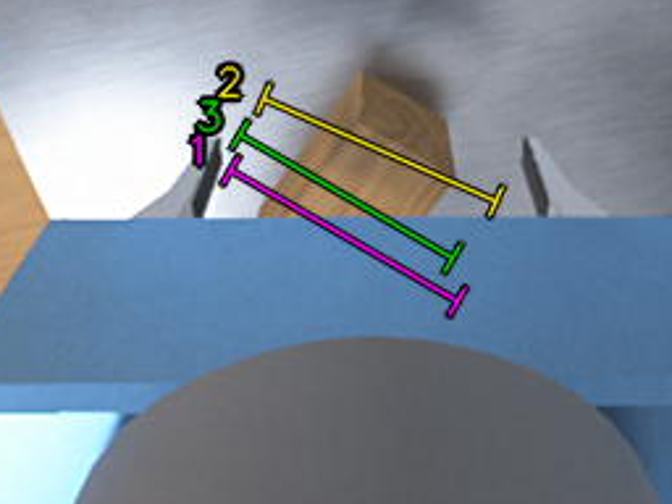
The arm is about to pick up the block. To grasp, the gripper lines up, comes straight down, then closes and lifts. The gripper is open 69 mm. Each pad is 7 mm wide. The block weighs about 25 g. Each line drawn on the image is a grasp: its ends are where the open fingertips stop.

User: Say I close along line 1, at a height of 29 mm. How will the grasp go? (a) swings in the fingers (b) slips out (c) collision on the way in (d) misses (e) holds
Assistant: d
